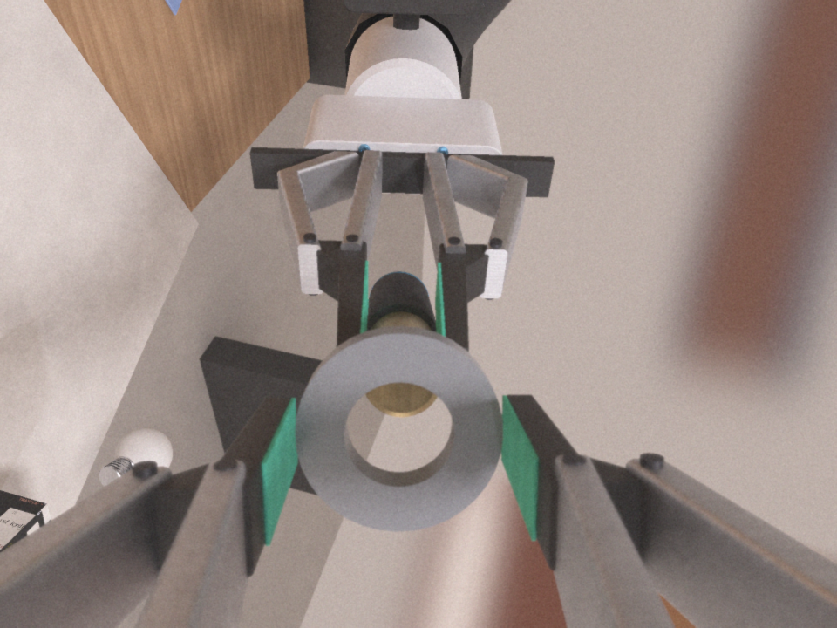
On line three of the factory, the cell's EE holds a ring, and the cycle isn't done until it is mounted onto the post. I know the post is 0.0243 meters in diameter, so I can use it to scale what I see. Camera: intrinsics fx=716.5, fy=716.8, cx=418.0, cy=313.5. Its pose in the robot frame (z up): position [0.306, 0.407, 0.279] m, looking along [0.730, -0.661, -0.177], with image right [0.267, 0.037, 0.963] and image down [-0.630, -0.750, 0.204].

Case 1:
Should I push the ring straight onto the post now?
Not yet. Shift the ring 6.6 mm toward the camera. Then guide it straight on.
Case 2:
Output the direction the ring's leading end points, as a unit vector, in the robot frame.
[0.83, -0.51, -0.24]
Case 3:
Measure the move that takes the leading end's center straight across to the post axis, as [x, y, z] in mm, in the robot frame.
[3.5, 5.8, -0.1]
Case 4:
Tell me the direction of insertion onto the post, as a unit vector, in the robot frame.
[0.83, -0.51, -0.24]
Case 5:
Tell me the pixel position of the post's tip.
(402, 380)
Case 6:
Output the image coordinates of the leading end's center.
(399, 422)
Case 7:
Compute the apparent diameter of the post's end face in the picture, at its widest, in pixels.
68 px
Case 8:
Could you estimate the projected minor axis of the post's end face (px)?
65 px
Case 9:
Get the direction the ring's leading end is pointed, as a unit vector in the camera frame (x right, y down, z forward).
[-0.03, -0.19, 0.98]
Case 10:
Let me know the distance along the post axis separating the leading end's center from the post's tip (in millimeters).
18.3 mm
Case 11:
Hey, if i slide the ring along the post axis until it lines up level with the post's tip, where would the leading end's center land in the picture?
(399, 402)
